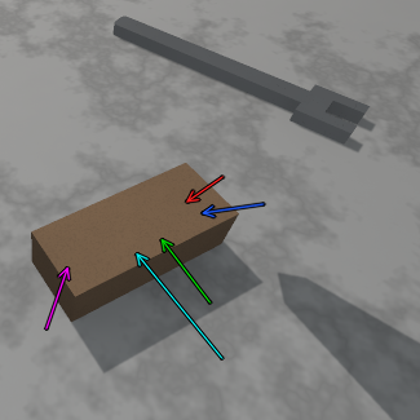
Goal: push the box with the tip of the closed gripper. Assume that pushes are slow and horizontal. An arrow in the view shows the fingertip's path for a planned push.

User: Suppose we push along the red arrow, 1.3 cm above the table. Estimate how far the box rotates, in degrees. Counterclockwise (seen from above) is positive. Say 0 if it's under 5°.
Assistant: 0
